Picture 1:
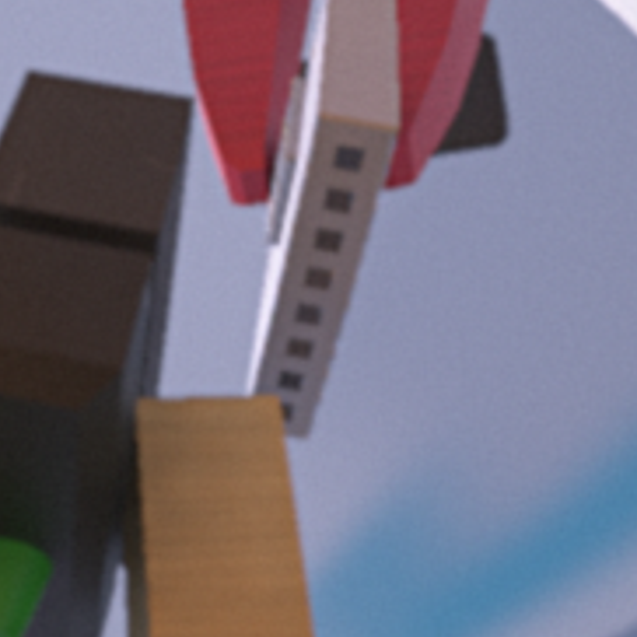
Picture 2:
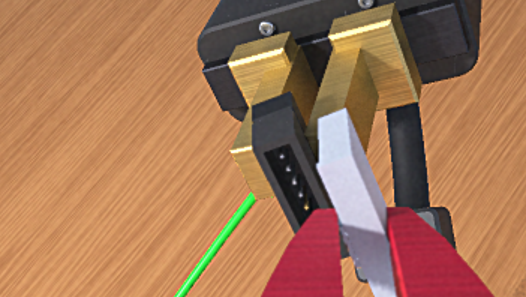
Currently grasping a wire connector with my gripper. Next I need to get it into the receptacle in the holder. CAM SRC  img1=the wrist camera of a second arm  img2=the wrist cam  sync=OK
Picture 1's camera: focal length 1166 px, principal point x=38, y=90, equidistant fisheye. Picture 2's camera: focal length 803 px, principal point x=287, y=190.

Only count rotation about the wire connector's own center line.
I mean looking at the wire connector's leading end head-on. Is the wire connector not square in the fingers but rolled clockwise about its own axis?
Yes

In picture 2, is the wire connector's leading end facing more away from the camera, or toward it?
Away
